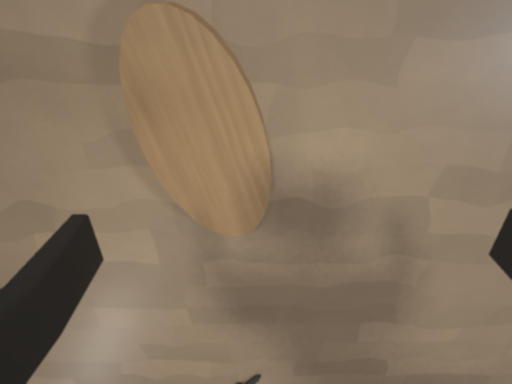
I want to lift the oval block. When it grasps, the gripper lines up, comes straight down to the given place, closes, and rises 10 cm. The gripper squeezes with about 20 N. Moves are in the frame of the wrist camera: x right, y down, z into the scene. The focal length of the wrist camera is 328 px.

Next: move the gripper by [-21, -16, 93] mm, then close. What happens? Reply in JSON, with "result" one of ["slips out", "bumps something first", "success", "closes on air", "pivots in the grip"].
{"result": "success"}

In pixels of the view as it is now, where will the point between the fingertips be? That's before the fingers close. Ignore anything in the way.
[235, 184]

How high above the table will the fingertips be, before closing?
10 mm
